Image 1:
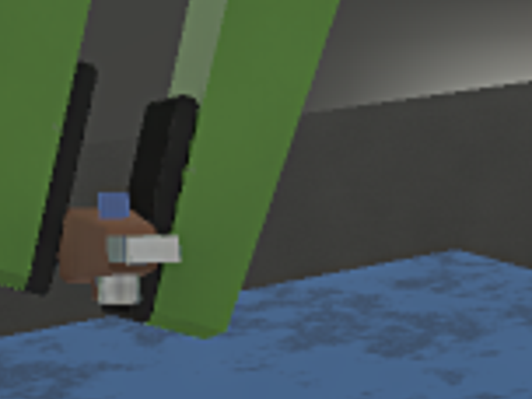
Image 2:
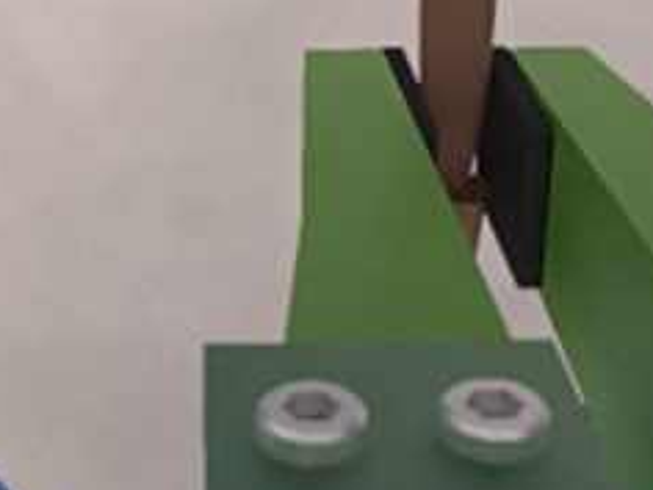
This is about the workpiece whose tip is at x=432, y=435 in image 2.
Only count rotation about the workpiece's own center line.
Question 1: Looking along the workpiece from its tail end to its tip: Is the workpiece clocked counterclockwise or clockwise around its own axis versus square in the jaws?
Clockwise
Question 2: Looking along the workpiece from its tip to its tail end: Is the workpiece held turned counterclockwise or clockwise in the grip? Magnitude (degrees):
17° counterclockwise
